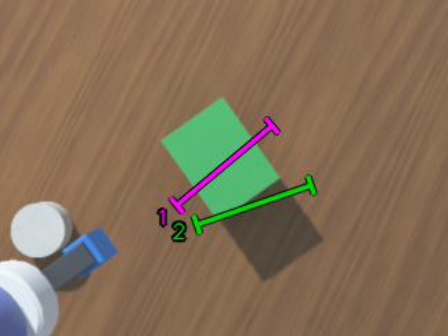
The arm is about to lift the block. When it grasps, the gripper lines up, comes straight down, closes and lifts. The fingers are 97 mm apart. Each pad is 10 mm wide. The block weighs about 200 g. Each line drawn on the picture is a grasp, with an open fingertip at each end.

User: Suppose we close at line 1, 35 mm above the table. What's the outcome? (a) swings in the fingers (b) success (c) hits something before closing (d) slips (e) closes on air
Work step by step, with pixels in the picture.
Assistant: Open fingertips: (176, 205) and (271, 125)
Way in: clear.
The fingers overlap it by 16 mm from their tips.
Width at the pads: 57 mm
Once gripped, the pads press on it about 5° from head-on.
Weight: about 200 g
Center of mass: (221, 159), 5 mm horizontally from the middle of where it's gripped
The pads can hold that.
Answer: b
